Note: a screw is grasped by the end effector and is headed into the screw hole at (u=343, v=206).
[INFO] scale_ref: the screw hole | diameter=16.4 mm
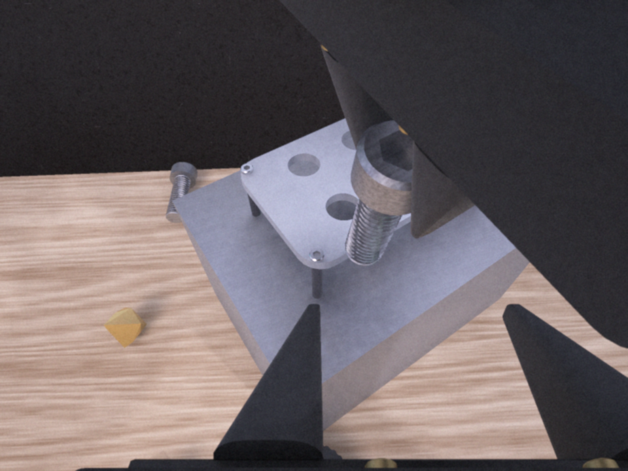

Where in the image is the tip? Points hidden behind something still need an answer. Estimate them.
[363, 249]

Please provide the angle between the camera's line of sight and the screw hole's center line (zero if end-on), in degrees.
40.6 degrees

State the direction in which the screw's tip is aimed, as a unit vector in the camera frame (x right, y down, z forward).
[-0.06, 0.47, 0.88]

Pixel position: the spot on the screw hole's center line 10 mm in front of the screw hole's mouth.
[344, 191]

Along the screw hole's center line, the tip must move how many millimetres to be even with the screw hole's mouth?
3 mm

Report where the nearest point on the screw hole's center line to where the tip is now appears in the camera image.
[343, 202]

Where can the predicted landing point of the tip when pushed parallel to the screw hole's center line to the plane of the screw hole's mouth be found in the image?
[362, 253]

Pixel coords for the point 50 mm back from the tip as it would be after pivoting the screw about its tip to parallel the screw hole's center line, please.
[378, 157]

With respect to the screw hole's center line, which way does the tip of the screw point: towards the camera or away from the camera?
away

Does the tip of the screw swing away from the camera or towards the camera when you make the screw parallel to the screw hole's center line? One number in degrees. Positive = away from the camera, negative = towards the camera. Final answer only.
-7.4

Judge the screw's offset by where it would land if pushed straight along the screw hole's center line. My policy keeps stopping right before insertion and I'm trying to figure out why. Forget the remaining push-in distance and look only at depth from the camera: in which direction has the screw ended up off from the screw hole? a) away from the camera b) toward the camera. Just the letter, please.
b

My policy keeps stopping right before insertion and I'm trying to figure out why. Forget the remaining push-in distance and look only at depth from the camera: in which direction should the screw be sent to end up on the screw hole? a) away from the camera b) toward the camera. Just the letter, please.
a

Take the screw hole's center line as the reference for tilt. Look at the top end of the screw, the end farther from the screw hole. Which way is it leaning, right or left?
Right

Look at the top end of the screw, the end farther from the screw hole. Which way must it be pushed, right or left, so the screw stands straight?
Left
